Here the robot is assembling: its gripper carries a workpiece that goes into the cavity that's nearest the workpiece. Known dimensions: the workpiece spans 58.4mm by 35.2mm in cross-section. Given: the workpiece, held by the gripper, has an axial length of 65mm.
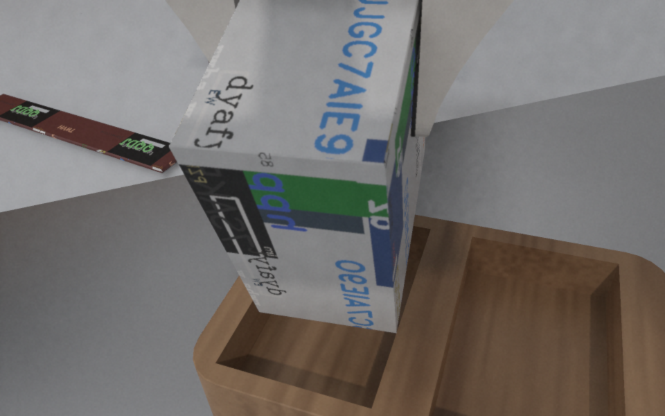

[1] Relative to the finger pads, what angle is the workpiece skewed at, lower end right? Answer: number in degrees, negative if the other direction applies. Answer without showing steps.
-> -0.2
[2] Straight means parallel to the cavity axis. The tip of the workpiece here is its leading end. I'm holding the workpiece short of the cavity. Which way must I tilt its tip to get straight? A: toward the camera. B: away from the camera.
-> A
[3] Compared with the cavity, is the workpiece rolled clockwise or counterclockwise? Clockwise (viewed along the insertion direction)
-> Counterclockwise
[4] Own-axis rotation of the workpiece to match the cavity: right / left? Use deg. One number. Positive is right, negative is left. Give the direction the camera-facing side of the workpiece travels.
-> -6.3
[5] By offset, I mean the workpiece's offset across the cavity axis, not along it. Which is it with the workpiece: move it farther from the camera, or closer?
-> Move it closer to the camera, 9 mm.
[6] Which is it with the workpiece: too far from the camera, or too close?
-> Too far from the camera, 9 mm.
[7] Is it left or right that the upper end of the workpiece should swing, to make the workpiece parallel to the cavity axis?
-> Right
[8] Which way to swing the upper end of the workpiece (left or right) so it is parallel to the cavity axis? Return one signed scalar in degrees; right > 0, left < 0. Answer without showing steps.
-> 4.1
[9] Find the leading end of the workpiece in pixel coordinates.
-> (348, 225)
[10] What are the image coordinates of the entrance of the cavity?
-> (334, 288)
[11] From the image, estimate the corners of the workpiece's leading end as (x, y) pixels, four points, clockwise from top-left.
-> (311, 141), (424, 150), (396, 333), (259, 312)
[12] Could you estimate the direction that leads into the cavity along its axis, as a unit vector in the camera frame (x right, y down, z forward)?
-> [0.06, 0.77, 0.64]
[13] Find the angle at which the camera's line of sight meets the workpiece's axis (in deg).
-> 33.5 degrees
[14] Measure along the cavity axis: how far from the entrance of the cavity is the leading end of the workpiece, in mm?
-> 15 mm
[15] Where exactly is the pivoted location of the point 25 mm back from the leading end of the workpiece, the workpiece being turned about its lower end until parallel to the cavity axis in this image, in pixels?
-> (344, 149)
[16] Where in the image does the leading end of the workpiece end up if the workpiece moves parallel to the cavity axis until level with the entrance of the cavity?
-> (350, 263)
